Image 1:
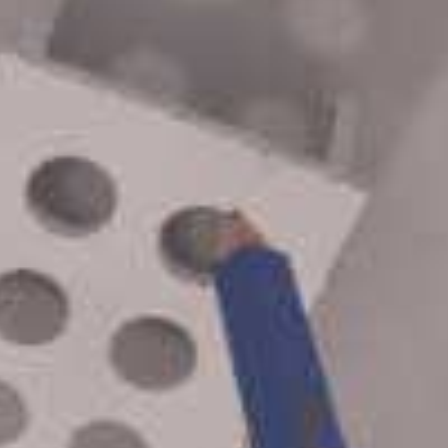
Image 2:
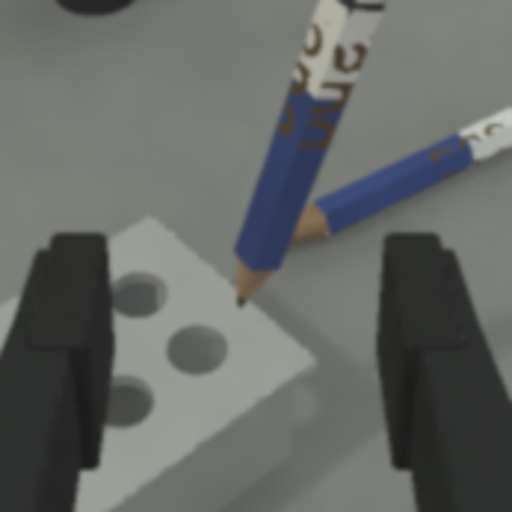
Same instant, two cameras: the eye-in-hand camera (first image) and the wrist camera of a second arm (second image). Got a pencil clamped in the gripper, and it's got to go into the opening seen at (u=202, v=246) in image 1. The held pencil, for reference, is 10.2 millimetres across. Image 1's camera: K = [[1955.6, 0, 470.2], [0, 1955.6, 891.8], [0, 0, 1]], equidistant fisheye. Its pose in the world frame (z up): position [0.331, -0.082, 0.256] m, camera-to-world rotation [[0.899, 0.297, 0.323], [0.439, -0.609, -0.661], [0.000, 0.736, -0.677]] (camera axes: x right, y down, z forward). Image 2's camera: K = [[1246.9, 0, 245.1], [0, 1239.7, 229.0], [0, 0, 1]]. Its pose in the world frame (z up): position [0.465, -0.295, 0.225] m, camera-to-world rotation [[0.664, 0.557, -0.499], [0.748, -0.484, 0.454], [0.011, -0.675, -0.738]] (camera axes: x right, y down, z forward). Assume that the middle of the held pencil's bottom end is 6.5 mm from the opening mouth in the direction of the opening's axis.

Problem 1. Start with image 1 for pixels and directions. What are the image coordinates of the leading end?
(234, 211)
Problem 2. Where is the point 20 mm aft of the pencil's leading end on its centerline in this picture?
(254, 288)
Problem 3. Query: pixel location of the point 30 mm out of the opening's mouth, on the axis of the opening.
(173, 368)
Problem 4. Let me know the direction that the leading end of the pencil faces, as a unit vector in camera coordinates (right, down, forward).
[-0.21, -0.72, 0.66]
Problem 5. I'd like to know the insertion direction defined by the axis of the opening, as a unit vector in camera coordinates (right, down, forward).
[0.00, -0.74, 0.68]
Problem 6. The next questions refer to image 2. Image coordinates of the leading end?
(240, 306)
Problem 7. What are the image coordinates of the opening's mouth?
(197, 349)
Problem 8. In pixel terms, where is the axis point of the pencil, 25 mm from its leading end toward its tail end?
(269, 227)
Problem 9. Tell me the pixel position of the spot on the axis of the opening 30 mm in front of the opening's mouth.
(194, 245)
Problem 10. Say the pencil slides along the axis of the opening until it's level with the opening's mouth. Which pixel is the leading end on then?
(239, 326)
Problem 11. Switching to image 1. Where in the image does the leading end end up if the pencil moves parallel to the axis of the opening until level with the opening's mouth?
(239, 188)
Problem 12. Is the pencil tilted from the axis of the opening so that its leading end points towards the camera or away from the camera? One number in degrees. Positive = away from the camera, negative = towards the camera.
3
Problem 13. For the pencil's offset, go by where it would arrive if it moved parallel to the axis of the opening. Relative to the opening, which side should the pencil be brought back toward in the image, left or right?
Left
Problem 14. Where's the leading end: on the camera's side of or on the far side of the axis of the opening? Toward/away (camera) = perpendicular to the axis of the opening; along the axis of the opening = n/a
Camera's side
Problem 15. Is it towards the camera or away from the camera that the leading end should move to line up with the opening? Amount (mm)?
9.4 mm away
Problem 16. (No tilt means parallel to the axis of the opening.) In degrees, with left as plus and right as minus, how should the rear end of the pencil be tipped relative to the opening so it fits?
+12°
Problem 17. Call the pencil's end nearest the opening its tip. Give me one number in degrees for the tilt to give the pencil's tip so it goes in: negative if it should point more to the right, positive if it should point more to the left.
-12°
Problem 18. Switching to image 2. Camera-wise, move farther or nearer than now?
Nearer
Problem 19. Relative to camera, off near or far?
Far
